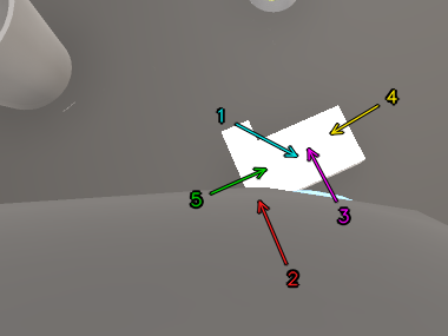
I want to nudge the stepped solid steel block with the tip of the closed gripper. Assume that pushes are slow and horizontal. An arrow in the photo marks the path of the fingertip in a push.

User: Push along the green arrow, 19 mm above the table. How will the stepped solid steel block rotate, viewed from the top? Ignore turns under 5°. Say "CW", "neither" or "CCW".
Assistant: neither

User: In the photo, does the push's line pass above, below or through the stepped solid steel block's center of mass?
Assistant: Through it

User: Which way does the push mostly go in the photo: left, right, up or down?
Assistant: right

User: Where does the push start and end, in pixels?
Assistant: From (211, 193) to (265, 169)
